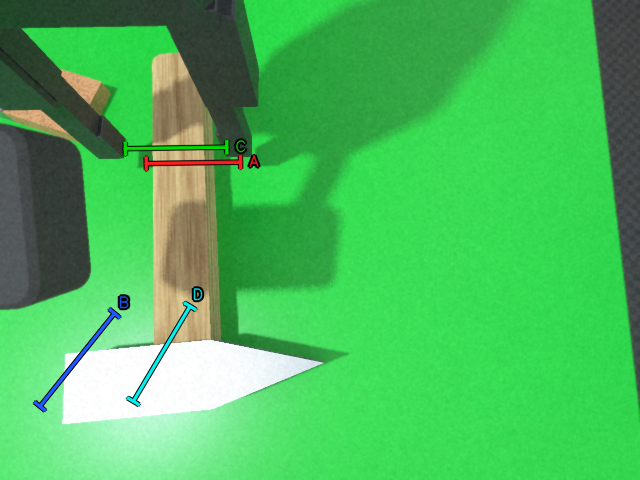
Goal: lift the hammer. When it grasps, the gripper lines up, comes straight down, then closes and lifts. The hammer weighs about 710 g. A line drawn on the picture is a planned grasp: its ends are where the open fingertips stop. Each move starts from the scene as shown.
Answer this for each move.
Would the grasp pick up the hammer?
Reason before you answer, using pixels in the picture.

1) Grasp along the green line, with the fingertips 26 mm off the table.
Open fingertips: [125, 148] and [226, 147]
Way in: clear.
Between the pads: nothing. They close 3 mm short of it.
Answer: No.

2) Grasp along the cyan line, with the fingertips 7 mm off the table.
Open fingertips: [133, 401] and [190, 306]
Way in: a finger hits the hammer at [104, 404].
Answer: No.
